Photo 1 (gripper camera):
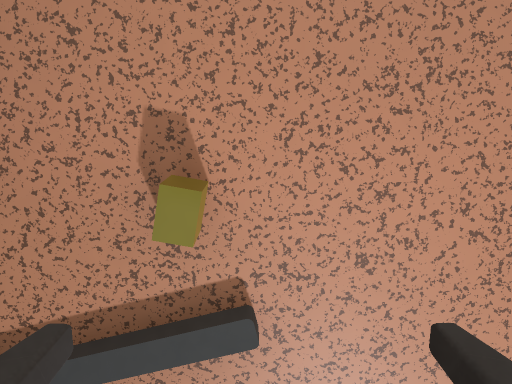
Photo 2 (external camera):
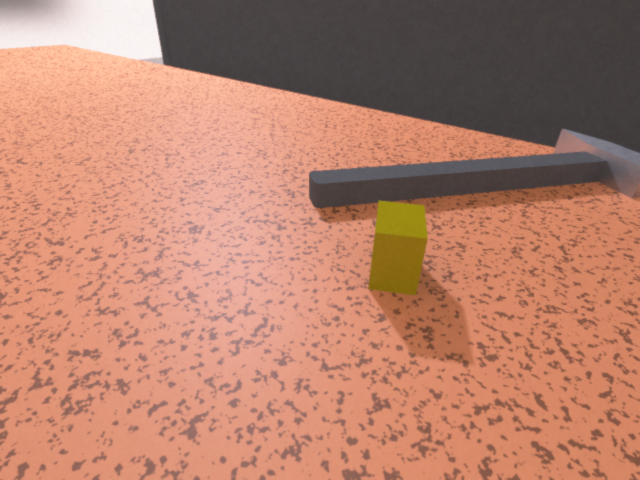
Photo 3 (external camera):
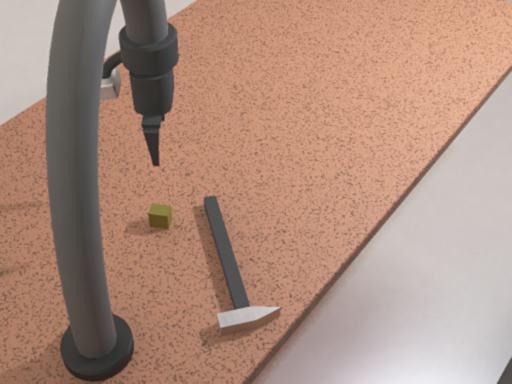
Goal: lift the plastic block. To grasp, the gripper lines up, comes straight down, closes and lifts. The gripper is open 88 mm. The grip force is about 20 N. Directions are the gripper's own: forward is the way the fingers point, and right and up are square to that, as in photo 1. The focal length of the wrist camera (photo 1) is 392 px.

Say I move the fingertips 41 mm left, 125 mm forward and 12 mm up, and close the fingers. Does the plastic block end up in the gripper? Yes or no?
Yes
